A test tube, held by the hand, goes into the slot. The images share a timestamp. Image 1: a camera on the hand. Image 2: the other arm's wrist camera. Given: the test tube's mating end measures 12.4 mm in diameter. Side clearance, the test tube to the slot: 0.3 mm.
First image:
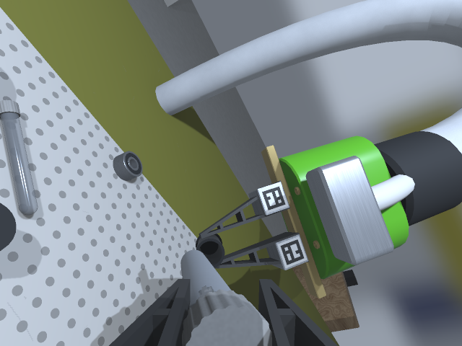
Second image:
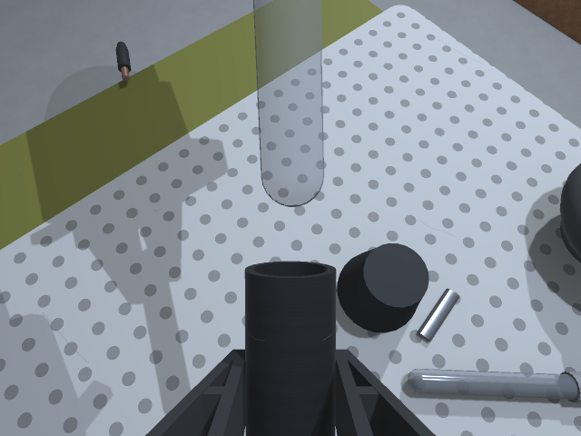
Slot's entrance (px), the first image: [210, 253]
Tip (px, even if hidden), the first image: [192, 261]
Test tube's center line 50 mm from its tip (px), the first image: [202, 284]
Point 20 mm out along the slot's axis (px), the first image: [210, 258]
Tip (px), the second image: [293, 206]
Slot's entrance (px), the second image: [290, 268]
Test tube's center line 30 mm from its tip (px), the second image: [288, 46]
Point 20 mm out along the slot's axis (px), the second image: [290, 153]
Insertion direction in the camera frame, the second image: [0.00, 1.00, 0.04]
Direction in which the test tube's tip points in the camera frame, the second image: [0.03, 0.99, 0.14]
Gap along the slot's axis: 10.8 mm
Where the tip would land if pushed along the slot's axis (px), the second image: [293, 260]
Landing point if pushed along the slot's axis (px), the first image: [193, 257]
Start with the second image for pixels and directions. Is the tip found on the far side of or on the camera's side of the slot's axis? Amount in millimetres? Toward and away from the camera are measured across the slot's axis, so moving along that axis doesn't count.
Far side, 9.1 mm
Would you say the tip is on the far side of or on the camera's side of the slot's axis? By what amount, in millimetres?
Far side, 9.1 mm
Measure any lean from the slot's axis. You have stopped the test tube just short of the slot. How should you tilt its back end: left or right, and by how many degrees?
Right, 2°
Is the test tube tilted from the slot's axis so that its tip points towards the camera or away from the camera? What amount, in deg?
Away, 6°
